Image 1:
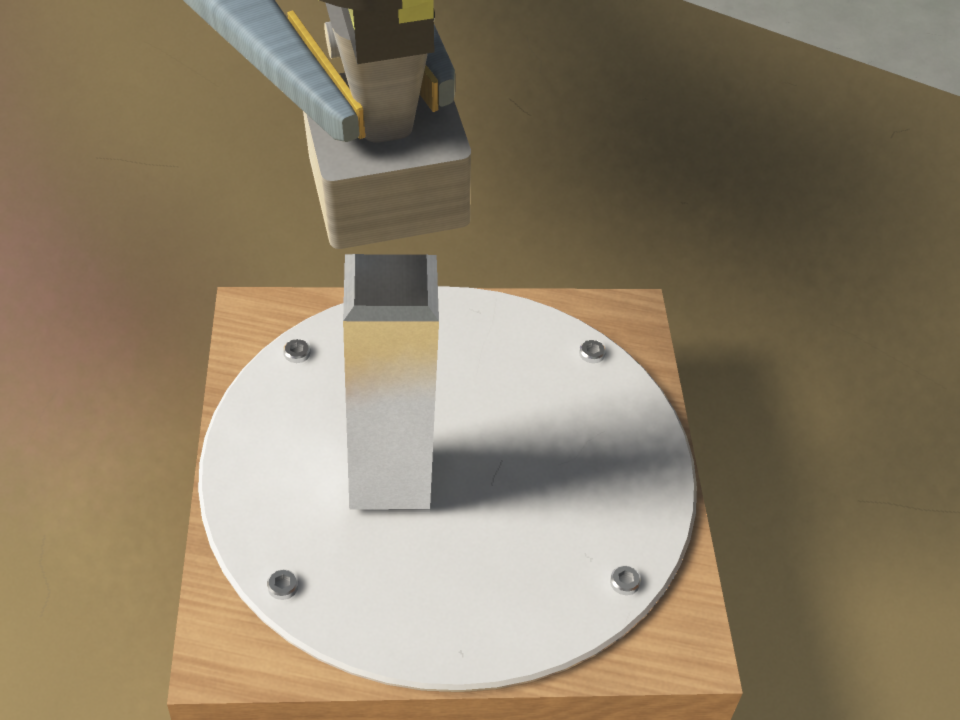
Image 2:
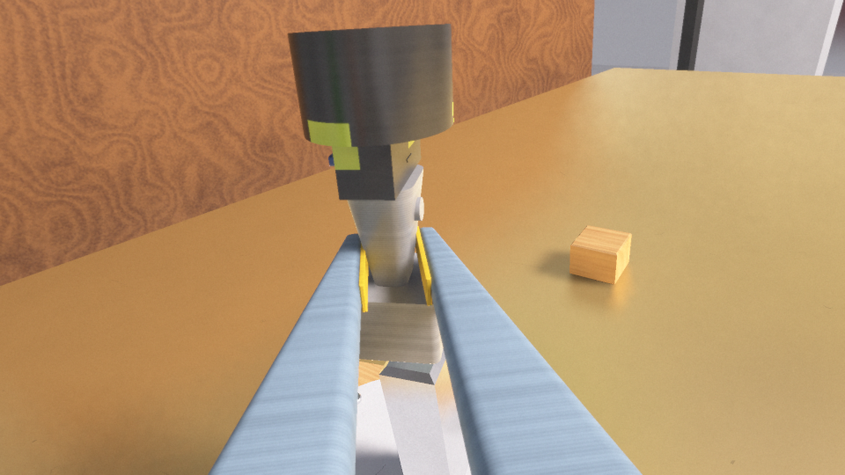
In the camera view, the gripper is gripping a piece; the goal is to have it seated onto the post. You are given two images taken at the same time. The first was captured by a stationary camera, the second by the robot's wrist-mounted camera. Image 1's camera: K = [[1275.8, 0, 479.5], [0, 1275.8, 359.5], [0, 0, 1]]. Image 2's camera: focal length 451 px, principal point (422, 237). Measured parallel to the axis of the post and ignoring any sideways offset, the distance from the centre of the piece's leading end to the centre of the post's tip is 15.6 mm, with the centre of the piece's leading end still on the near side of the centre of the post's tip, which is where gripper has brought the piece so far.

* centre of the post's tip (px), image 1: (391, 279)
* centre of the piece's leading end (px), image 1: (388, 187)
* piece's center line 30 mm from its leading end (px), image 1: (379, 58)
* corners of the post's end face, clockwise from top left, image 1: (355, 254), (426, 254), (428, 306), (354, 305)
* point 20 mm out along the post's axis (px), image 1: (391, 198)
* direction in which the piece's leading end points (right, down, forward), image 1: [-0.01, 0.59, 0.81]
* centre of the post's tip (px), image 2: (415, 353)
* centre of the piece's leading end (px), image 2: (399, 330)
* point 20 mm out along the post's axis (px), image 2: (405, 299)
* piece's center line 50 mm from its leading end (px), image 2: (382, 146)
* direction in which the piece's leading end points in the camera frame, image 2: [0.05, 0.91, 0.42]
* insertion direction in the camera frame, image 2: [0.13, 0.87, 0.48]
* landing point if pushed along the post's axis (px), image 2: (407, 372)
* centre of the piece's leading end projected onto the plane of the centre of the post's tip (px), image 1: (388, 250)

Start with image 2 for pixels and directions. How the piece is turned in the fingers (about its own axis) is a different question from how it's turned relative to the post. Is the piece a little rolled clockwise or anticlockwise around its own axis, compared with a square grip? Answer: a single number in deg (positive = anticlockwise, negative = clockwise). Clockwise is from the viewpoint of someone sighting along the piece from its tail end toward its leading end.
-15

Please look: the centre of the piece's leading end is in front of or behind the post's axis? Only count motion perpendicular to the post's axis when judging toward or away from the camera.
in front

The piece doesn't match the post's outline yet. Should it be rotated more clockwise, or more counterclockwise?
It should be rotated more clockwise.

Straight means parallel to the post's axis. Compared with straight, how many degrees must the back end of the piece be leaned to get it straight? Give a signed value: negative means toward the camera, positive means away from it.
-3°

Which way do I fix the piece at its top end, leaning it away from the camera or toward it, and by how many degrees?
Toward the camera, 3°

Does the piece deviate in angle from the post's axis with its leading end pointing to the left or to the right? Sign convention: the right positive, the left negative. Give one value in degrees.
-5

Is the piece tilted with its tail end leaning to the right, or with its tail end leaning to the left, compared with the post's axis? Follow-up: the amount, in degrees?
right, 5°

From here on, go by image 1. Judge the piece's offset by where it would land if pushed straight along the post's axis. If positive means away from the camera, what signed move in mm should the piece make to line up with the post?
-7.8 mm

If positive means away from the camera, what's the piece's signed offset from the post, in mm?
+7.8 mm
